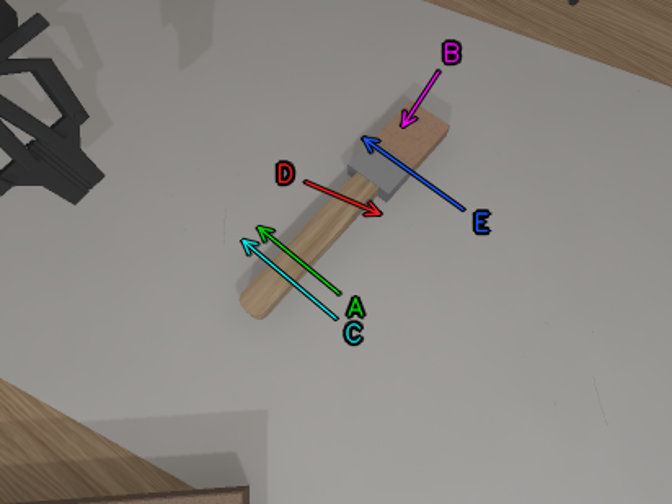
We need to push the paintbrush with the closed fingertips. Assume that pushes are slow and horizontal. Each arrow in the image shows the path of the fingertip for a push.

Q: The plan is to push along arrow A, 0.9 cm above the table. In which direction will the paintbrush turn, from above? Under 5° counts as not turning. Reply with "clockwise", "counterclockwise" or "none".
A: clockwise

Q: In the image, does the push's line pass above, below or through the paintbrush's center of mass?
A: Below it

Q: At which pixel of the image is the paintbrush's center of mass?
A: (360, 191)

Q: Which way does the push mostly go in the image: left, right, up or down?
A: left
